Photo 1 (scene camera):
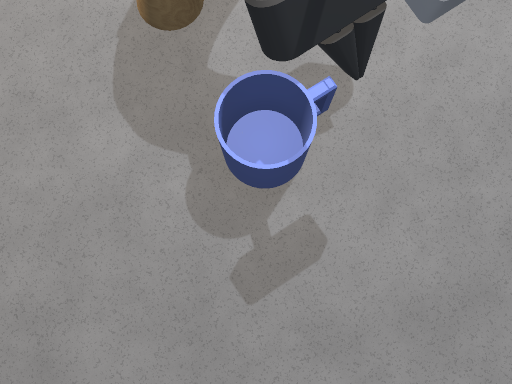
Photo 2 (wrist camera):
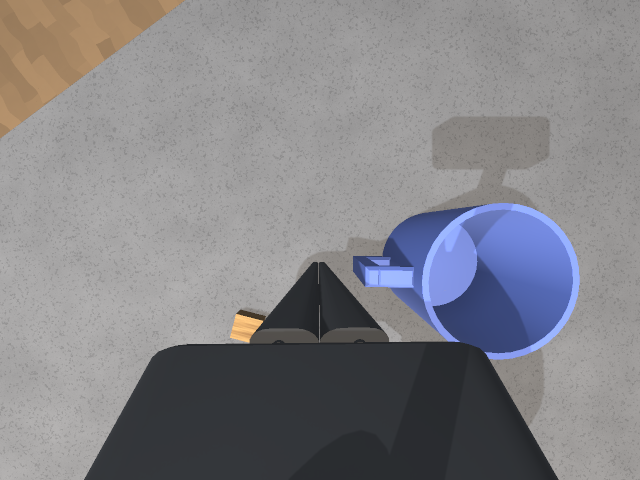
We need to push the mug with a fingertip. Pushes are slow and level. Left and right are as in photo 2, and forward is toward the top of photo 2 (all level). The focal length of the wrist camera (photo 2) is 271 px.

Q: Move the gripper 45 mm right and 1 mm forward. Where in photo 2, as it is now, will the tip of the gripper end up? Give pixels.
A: (387, 269)

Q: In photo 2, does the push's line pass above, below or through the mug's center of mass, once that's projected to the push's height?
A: Through it

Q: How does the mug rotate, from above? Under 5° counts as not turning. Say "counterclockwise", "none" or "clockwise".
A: none

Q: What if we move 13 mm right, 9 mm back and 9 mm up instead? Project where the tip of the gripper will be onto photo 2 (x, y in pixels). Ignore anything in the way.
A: (340, 288)
